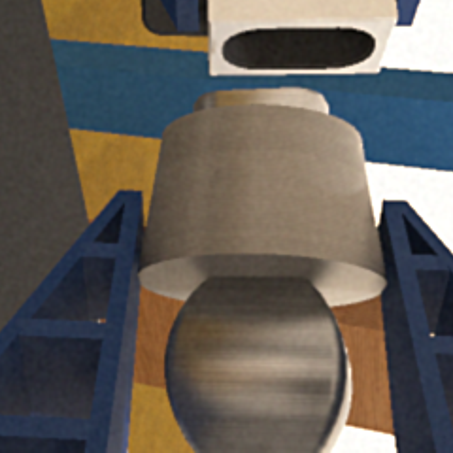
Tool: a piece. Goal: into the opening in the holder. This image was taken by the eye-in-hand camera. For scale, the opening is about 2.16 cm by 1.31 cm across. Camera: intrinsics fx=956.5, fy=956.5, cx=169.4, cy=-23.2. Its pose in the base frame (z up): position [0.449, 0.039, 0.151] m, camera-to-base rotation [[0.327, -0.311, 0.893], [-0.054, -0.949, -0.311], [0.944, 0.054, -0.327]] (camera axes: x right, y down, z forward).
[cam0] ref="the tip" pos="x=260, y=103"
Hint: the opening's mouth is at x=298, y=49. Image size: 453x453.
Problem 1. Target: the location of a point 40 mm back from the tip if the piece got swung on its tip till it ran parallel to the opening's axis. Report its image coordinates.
x=274, y=399
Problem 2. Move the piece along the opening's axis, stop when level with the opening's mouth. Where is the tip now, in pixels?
x=258, y=54
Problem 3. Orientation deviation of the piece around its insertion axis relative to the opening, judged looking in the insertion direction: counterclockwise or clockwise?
counterclockwise
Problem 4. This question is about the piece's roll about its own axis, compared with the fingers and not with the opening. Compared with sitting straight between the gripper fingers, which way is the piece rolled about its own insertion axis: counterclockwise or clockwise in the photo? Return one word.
counterclockwise
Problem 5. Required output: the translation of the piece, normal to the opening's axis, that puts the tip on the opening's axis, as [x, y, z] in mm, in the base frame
[0.9, 0.9, 5.9]
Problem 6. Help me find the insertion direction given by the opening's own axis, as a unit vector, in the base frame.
[0.72, 0.66, -0.21]
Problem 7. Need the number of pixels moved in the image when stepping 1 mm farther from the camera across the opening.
2.9
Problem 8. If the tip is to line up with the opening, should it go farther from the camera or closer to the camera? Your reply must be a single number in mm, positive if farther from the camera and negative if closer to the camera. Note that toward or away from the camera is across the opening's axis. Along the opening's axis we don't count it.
-0.9
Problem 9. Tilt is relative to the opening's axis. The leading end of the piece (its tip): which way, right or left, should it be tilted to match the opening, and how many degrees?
Left, 3°
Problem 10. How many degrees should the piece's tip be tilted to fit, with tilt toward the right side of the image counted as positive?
-3°
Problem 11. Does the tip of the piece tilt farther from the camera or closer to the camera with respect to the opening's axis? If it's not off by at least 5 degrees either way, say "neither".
neither
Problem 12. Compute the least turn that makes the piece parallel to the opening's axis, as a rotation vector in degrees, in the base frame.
[-2, 2, 0]
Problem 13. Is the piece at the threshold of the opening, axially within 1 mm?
no
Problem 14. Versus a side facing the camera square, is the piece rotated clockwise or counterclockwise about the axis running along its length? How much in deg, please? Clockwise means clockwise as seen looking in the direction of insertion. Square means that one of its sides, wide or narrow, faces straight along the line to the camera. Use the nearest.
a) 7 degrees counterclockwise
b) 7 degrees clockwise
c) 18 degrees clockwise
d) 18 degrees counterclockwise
a
